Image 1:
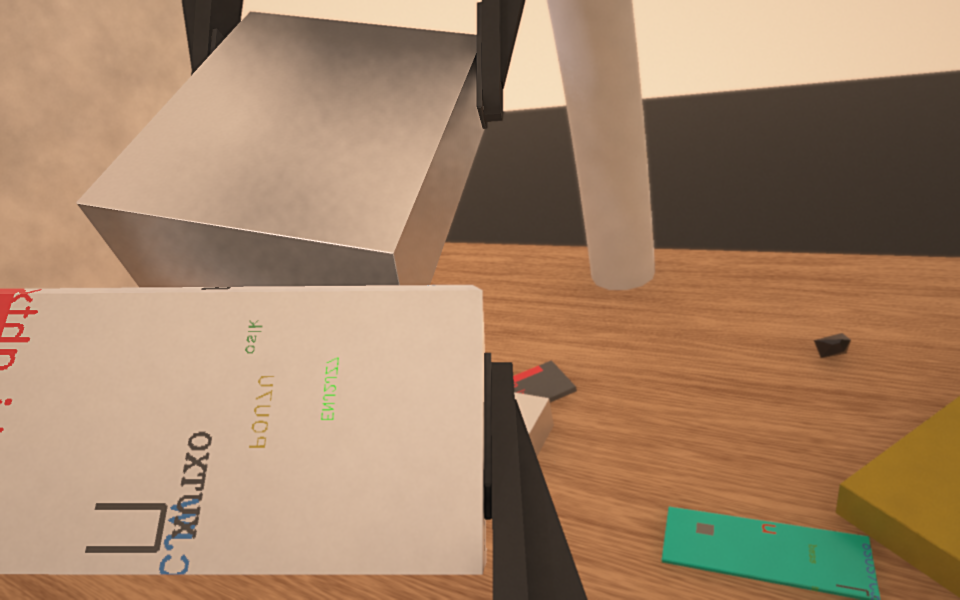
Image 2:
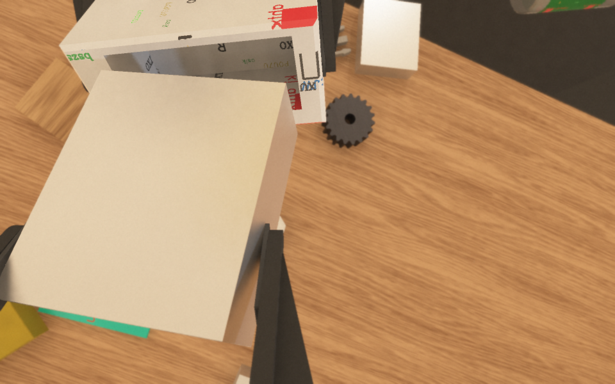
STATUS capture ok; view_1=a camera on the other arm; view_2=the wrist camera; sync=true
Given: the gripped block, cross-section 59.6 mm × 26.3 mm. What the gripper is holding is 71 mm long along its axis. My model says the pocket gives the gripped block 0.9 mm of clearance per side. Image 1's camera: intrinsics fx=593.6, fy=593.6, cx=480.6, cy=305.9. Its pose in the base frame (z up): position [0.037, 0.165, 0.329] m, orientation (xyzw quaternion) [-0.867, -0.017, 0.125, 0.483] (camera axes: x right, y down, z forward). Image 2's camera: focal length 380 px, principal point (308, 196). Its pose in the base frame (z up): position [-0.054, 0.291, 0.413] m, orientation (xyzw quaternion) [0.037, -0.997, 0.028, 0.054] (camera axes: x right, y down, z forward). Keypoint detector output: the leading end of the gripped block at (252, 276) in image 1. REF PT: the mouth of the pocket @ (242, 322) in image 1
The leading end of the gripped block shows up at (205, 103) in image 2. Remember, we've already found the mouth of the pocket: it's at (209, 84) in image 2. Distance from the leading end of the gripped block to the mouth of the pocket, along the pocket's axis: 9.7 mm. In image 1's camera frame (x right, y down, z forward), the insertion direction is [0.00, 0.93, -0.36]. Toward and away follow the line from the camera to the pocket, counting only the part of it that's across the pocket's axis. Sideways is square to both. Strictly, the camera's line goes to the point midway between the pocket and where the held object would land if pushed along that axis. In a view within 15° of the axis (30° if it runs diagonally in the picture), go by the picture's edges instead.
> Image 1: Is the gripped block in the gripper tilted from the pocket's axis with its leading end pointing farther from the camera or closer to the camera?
closer
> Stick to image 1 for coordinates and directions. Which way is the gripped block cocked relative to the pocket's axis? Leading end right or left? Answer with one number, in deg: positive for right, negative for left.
-17.5
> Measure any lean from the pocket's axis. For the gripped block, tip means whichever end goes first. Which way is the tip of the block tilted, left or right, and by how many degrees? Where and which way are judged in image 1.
Left, 17.5 degrees
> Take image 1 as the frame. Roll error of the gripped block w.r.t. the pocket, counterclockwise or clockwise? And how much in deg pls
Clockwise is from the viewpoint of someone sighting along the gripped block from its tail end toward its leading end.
1.2° clockwise
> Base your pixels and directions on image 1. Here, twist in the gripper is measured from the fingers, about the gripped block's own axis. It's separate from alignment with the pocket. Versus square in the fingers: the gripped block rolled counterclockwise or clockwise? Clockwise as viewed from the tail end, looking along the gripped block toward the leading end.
counterclockwise
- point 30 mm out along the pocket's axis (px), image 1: (264, 182)
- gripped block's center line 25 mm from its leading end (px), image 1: (303, 189)
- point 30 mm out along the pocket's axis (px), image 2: (193, 142)
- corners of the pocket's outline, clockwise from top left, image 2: (103, 55), (291, 36), (302, 109), (141, 123)
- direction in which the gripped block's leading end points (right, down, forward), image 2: [0.17, -0.91, 0.39]
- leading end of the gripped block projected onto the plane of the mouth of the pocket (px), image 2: (209, 86)
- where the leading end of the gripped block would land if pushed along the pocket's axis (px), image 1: (245, 324)
